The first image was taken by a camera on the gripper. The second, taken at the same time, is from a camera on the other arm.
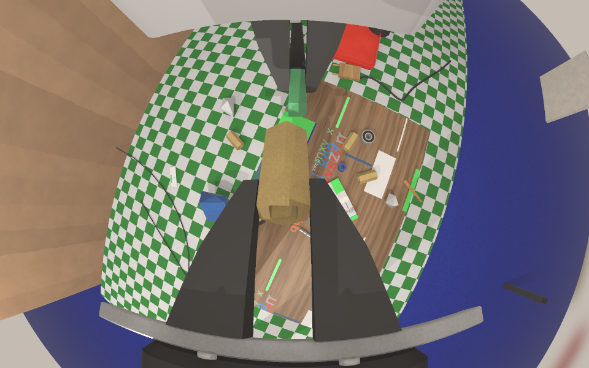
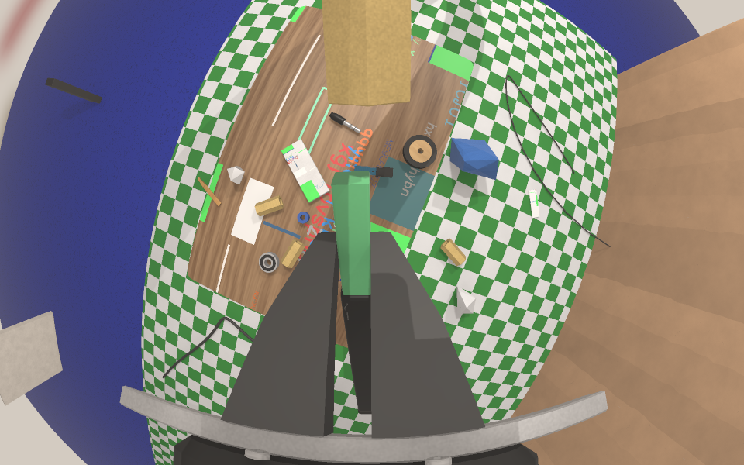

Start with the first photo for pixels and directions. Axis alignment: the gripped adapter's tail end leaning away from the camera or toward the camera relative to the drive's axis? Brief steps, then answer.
Leading end at (286, 137)
30 mm back along its center line: (284, 191)
If it were straight, that would be at (284, 194)
The difference has a component of 3.3 px toward the camera
At about 1.29 px/mm, that's 3.3 / 1.29 = 2.6 mm
Its tail end leans asin(2.6 / 30) = 5° that way, so its leading end points away from the camera
=> Toward
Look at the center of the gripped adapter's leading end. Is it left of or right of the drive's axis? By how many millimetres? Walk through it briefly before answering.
Leading end at (286, 137), drive at (297, 110)
Gap along the axis ≈ 20.3 mm
Pushed straight on, it lands at (287, 110)
Its miss has a component of 9.9 px left
Scale that way ≈ 1.9 px/mm
Offset = 9.9 / 1.9 = 5.2 mm
=> Left, 5.2 mm
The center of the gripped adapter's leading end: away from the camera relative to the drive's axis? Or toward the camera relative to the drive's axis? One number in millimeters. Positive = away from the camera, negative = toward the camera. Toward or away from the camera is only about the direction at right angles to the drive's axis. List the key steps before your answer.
The first photo: leading end at (286, 137), drive at (297, 110)
The second photo: leading end at (369, 98), drive at (351, 177)
Let g be the gap along the axis, d the offset away from the first photo's camera, and s the offset to the right in the first photo
s ≈ -5.2 mm
In the first photo it looks 13.0 mm out along the axis: 0.63 g + 0.78 d + 0.03 s = 13.0
In the second photo it looks 18.9 mm out along the axis: 0.93 g + 0.36 d + 0.03 s = 18.9
Solving: g = 20.3 mm, d = 0.5 mm
=> 0.5
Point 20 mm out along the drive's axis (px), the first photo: (297, 136)
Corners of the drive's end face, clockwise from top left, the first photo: (288, 102), (306, 103), (306, 116), (288, 116)
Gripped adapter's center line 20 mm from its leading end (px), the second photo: (367, 16)
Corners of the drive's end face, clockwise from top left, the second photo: (335, 171), (369, 171), (369, 184), (330, 185)
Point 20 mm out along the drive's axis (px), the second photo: (347, 100)
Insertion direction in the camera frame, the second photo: [0.02, 0.84, 0.54]
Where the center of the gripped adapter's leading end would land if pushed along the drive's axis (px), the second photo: (371, 176)
